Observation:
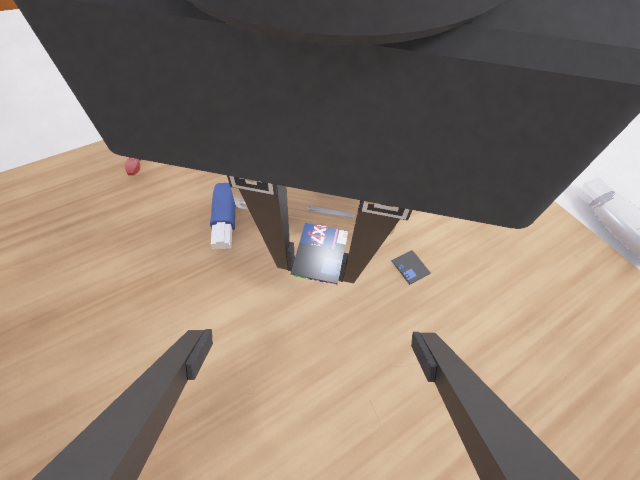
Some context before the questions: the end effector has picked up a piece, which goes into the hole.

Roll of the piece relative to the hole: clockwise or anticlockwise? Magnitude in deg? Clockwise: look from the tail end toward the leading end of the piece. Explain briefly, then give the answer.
Across its leading end, its midline runs from (305,223) to (348,231)
Matched to the hole, that would run from (305,223) to (348,231)
So it's rolled about 0°
So: 0°
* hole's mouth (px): (330,212)
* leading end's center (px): (326,227)
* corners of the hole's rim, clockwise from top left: (309,206), (353,214), (352,217), (309,209)
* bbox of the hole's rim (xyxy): [309, 206, 353, 217]
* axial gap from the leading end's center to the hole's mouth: 12.1 mm
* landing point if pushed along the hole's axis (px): (330,210)
